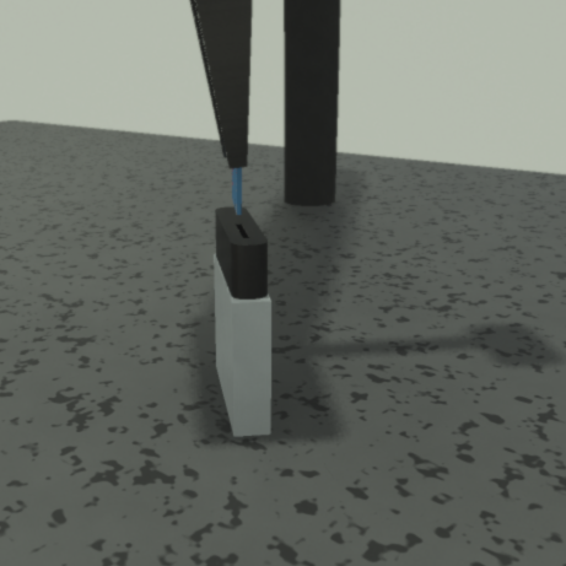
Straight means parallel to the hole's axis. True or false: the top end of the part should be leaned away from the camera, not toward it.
True

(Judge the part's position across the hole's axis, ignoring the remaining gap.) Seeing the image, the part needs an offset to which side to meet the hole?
The right
